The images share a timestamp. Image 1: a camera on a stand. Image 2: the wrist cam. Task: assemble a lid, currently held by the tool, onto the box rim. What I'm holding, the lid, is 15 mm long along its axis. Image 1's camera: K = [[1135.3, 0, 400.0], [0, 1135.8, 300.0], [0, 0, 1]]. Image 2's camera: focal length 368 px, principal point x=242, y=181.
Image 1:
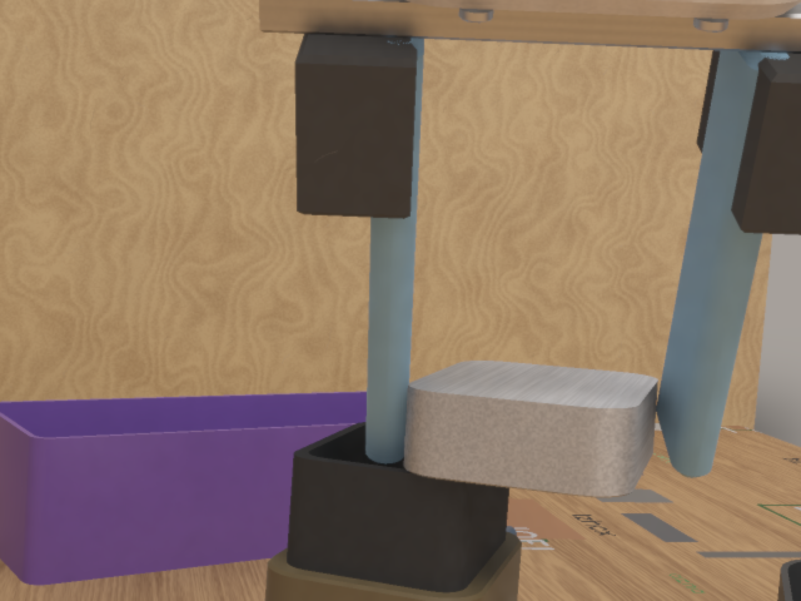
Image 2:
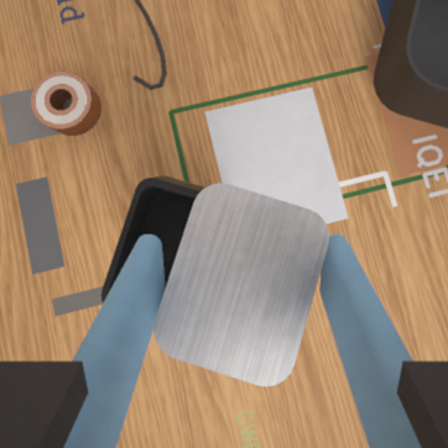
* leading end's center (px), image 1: x=535, y=459
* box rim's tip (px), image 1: x=409, y=447
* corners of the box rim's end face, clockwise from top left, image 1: x=284, y=455, x=363, y=419, x=517, y=439, x=468, y=481
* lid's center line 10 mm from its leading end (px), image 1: x=538, y=406
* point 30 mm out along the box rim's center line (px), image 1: x=421, y=292
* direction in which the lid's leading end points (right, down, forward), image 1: [-0.05, 1.00, 0.07]
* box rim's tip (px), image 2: x=169, y=253
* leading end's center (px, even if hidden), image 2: x=242, y=274
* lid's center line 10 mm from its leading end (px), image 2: x=242, y=279
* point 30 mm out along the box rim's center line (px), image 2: x=148, y=263
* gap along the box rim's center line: 0.7 mm
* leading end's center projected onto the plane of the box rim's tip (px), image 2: x=242, y=274
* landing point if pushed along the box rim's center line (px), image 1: x=534, y=463
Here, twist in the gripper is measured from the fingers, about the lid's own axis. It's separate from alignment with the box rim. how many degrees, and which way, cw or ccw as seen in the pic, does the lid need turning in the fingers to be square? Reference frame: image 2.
17° ccw
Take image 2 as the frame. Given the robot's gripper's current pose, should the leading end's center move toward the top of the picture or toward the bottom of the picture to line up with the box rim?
up
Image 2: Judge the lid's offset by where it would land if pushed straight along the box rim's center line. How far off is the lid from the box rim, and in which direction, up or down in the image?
6.7 mm down
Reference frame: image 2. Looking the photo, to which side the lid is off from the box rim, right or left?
Right
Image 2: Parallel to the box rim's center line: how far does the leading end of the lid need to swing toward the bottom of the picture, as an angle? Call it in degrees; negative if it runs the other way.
0
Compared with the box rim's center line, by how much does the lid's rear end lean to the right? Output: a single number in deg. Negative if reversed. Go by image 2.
-1
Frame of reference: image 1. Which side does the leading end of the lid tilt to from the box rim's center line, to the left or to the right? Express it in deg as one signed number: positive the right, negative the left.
1
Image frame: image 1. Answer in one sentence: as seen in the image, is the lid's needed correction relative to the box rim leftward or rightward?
Its needed correction is leftward.
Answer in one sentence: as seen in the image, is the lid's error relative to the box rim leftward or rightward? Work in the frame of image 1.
Its error is rightward.
